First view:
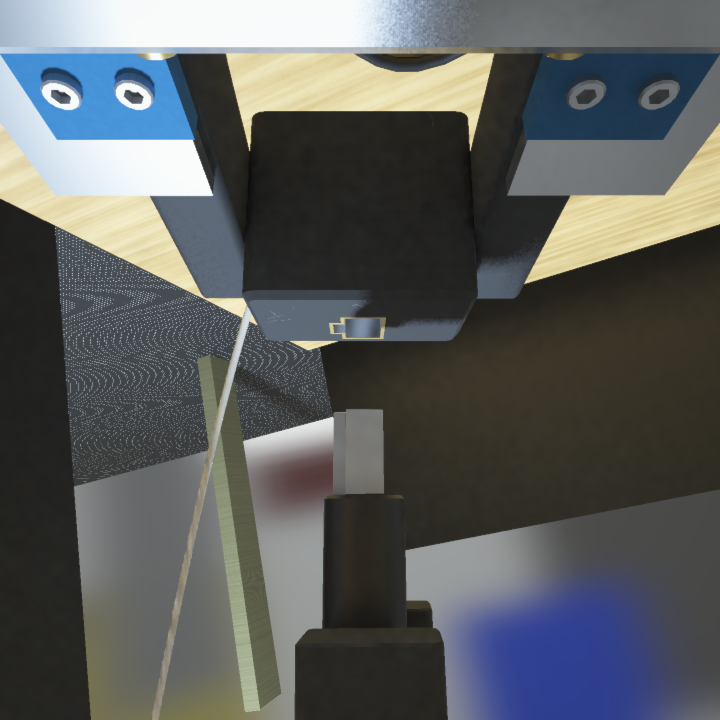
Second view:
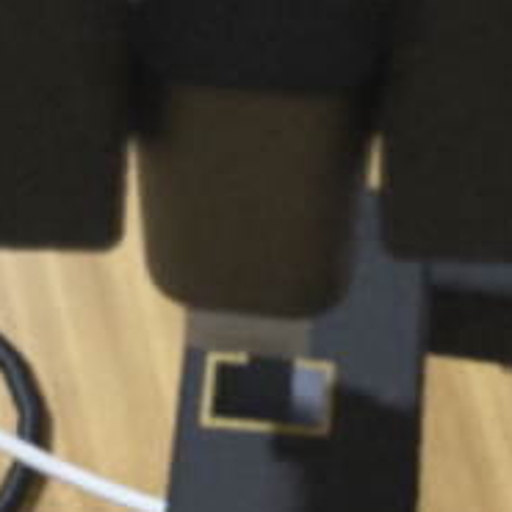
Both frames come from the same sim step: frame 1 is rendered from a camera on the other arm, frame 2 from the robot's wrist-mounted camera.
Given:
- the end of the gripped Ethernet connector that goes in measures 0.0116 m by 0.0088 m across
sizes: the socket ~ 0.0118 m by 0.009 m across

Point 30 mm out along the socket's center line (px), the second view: (276, 255)
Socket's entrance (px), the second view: (267, 393)
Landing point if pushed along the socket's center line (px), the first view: (363, 331)
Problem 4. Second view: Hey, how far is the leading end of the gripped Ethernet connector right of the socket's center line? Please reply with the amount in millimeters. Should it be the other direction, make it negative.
-2.1
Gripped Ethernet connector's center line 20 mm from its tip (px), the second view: (252, 218)
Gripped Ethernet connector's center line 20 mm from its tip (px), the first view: (363, 525)
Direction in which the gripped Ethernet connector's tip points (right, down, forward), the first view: [0.00, -0.97, 0.26]
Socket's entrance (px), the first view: (363, 328)
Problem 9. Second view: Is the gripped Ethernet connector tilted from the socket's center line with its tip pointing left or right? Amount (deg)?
0 degrees
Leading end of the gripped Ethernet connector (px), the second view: (250, 323)
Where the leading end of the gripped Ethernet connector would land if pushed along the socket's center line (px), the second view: (248, 392)
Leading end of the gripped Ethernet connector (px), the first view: (363, 414)
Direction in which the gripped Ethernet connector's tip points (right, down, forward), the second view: [0.00, 0.42, 0.91]
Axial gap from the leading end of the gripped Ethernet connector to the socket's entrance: 16.1 mm
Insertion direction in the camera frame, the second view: [-0.01, 0.42, 0.91]
